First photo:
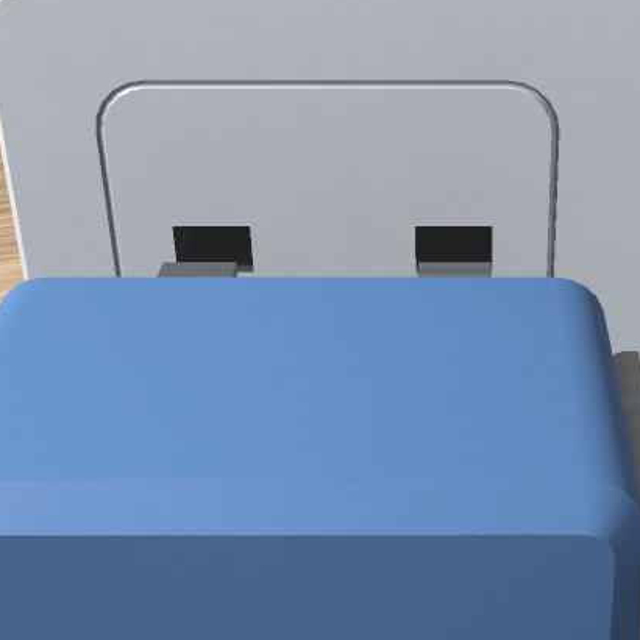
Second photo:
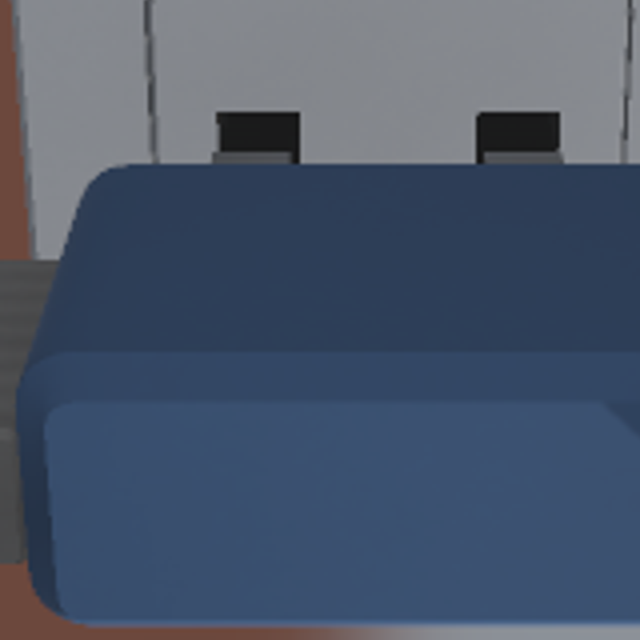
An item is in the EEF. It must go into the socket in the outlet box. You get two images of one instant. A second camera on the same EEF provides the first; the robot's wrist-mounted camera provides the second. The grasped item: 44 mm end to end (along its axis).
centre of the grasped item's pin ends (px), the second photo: [387, 170]
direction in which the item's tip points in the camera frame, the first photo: [0.00, -0.46, 0.89]
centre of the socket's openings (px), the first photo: [333, 249]
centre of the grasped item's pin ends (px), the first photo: [328, 279]
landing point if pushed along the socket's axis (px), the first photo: [334, 249]
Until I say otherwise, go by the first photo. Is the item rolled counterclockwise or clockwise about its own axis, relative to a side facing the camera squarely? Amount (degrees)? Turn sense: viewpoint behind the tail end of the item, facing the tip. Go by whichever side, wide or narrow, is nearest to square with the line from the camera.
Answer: 12° counterclockwise
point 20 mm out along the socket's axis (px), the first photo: [311, 366]
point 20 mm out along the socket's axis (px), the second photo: [388, 255]
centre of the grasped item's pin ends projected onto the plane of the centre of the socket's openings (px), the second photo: [387, 138]
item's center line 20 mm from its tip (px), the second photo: [387, 299]
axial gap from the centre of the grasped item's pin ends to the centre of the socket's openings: 5.9 mm
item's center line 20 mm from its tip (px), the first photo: [304, 406]
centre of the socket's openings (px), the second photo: [388, 137]
